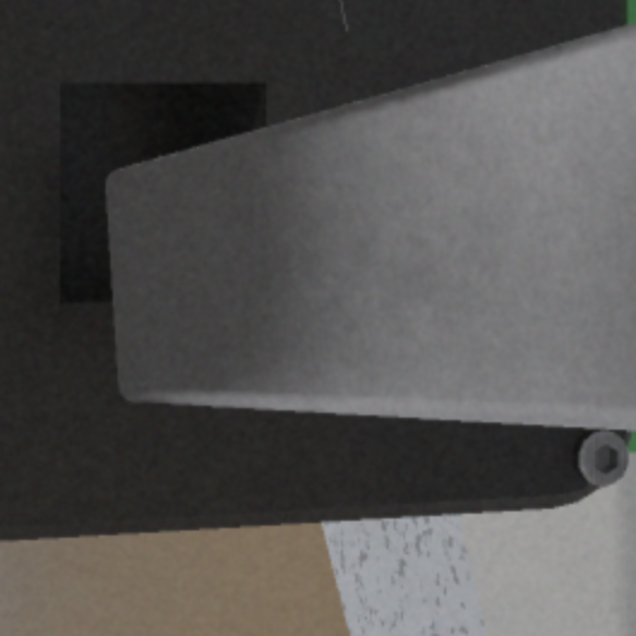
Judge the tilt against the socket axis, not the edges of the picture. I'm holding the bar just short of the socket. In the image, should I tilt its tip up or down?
Up
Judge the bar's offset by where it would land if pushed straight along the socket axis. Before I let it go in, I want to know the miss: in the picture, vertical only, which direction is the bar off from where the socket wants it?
Down
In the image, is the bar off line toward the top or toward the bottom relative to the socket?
Toward the bottom
